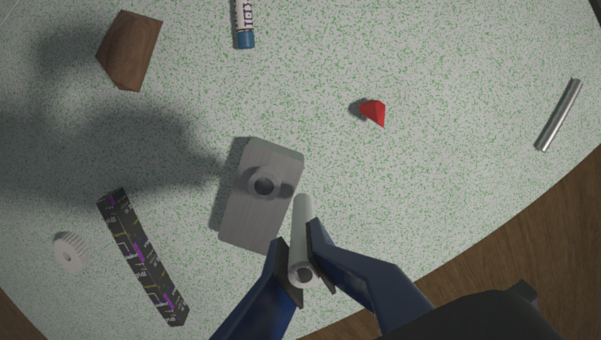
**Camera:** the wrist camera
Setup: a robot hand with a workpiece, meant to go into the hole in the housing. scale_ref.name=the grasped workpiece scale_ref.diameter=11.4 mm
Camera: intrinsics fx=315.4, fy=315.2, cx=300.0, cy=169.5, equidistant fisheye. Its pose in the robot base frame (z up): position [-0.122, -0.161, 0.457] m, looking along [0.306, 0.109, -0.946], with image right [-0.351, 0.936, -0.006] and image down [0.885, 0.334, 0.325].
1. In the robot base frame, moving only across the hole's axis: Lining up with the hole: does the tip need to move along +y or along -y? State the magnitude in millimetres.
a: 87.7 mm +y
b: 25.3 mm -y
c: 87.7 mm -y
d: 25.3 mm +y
b
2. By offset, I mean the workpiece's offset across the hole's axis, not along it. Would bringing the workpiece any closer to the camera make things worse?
No
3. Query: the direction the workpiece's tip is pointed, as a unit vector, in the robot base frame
[0.14, 0.05, -0.99]
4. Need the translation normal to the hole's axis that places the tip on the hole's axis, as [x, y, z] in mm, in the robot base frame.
[2.8, -25.3, 0.0]
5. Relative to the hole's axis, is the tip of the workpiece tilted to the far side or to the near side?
Far side
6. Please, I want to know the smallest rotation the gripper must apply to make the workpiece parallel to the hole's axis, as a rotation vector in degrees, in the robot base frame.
[-3, 8, 0]
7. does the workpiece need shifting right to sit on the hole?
no
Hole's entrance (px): (263, 187)
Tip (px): (302, 201)
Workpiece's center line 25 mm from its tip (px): (302, 214)
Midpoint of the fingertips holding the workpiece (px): (304, 245)
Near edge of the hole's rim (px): (264, 178)
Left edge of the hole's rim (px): (254, 185)
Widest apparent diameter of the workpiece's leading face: 18 px
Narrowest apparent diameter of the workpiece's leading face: 17 px
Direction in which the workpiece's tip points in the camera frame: [0.00, -0.18, 0.98]
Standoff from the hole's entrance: 8.5 mm
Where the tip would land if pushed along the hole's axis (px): (302, 196)
